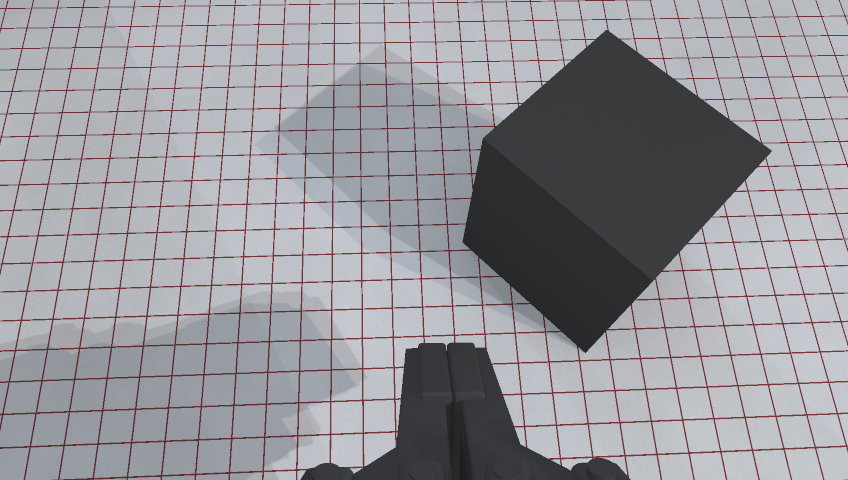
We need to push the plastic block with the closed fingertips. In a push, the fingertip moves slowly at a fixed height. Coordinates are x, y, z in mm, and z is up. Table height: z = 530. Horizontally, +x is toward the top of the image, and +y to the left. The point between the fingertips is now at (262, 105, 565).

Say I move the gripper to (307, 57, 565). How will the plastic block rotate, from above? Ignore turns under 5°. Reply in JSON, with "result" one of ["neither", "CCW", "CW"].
{"result": "CCW"}

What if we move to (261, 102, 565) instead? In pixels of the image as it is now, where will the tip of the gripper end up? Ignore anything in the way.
(457, 393)

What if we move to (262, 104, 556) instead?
(445, 395)

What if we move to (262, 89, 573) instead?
(518, 380)
